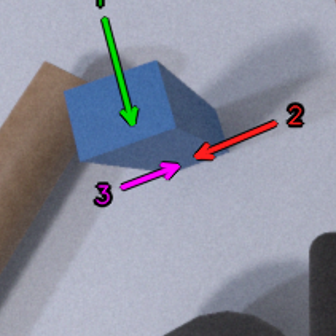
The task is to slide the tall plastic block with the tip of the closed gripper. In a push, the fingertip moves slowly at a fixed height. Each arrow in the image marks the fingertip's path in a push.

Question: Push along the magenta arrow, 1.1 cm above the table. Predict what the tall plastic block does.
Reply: It slides, and turns counterclockwise by about 35° (seen from above).
